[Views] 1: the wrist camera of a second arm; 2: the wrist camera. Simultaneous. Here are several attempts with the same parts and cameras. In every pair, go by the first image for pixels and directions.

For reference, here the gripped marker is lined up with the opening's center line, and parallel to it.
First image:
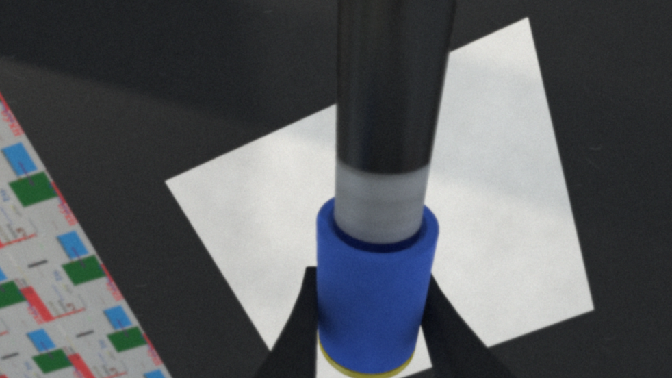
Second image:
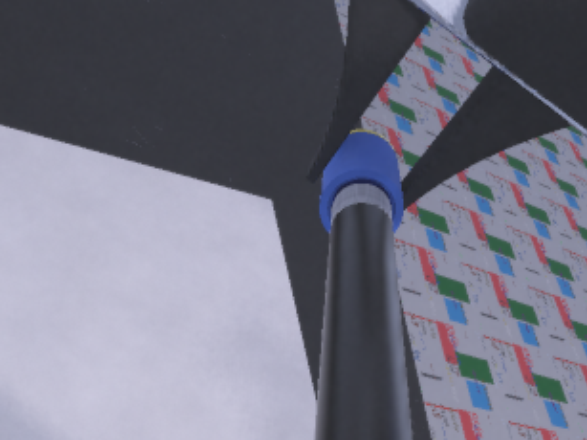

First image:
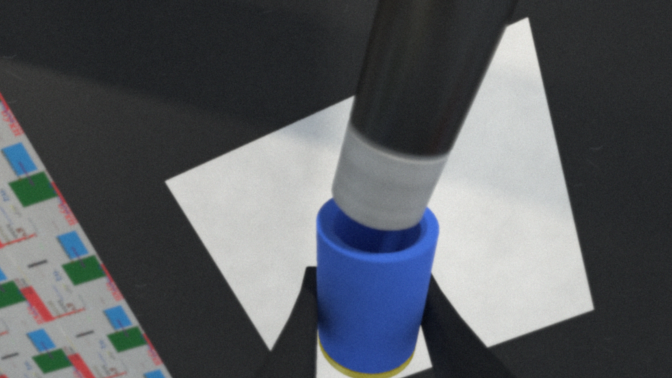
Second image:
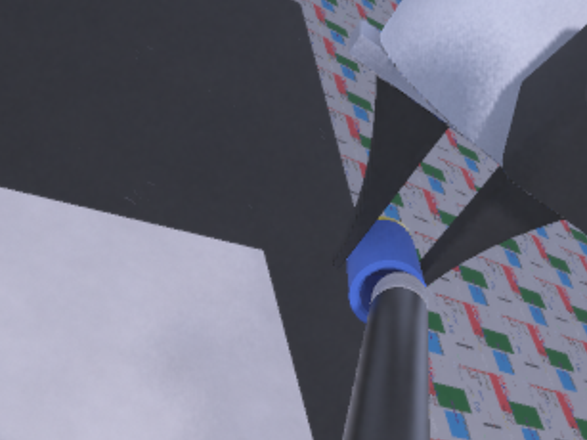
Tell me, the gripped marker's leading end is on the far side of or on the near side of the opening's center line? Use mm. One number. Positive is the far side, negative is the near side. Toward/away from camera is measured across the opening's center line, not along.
-3.6

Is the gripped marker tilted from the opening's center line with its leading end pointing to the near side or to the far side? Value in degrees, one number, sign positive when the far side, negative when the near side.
1.5
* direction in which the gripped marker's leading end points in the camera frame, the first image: [-0.19, 0.78, 0.59]
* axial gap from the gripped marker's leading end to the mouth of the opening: 6.2 mm

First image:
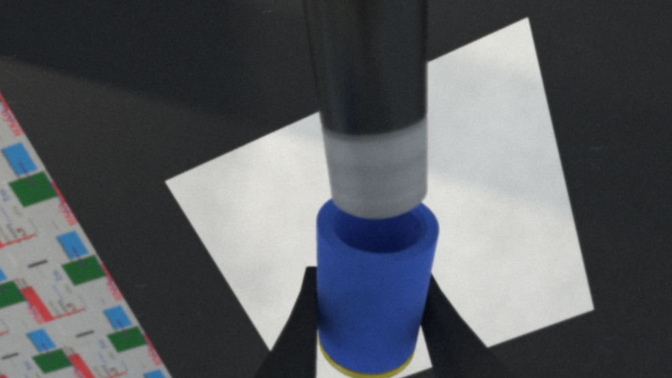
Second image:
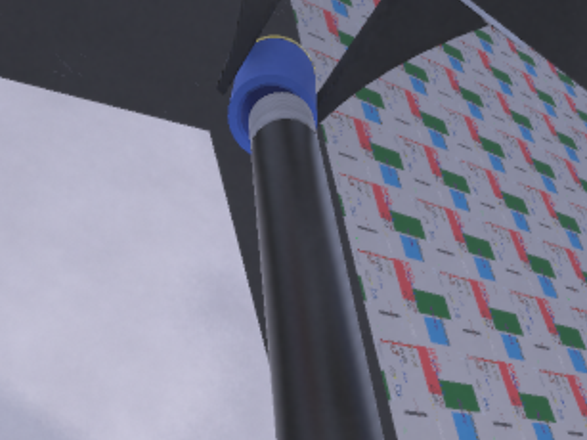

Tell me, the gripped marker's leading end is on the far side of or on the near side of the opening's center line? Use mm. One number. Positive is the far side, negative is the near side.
-3.3

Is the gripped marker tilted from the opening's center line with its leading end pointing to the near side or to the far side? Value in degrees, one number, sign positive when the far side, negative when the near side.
-1.1
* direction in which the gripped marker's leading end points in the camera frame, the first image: [0.13, 0.85, 0.52]
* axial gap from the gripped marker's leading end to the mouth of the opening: 7.4 mm
